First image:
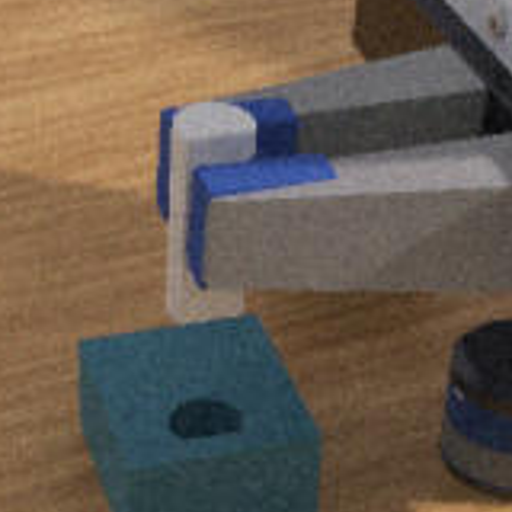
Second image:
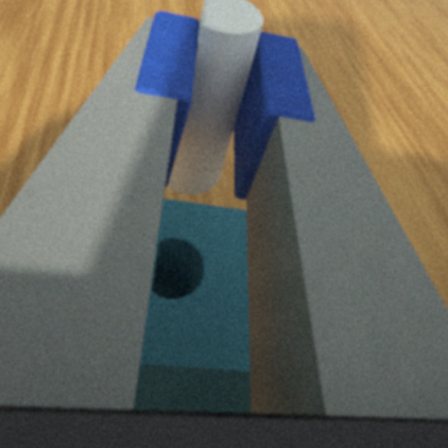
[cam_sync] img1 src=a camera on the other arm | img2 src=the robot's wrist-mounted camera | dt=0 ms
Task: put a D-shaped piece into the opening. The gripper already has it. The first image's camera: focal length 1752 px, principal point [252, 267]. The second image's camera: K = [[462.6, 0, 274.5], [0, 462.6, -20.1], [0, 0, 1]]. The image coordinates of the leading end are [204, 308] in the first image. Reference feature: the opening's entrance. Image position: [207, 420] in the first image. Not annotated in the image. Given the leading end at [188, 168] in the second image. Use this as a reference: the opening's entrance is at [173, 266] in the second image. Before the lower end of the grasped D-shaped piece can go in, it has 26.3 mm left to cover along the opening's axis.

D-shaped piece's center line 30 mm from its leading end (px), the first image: [212, 155]
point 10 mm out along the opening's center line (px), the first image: [208, 375]
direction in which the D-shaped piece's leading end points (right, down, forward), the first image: [-0.06, 0.80, 0.60]
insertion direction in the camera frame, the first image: [-0.04, 0.83, 0.55]
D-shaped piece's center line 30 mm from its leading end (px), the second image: [219, 41]
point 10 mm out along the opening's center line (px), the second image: [184, 235]
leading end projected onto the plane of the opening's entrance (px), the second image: [161, 256]
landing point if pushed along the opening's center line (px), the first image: [201, 432]
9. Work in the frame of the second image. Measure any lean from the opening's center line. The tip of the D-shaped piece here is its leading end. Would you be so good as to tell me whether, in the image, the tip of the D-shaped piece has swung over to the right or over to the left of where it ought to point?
It has swung 3° over to the right.
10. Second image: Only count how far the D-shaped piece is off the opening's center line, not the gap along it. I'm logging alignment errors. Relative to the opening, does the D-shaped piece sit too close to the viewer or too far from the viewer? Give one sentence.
It sits too far from the viewer.
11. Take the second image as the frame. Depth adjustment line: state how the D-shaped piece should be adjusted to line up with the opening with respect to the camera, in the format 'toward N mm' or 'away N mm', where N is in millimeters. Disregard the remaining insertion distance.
toward 1.3 mm
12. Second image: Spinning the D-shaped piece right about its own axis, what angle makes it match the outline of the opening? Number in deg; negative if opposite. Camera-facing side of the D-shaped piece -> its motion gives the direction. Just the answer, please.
-1
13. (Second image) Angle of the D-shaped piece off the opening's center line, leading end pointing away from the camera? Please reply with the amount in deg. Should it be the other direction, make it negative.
1
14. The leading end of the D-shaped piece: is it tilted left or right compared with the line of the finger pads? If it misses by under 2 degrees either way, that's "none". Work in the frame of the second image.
right
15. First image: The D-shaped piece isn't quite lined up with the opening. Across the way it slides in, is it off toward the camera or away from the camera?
toward
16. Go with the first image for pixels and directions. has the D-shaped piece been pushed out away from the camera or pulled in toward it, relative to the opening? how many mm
pulled in toward the camera, 3.4 mm
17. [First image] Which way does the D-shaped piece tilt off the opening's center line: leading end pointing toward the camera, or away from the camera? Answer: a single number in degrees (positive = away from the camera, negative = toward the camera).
3
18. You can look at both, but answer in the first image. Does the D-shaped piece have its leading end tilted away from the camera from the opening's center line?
yes
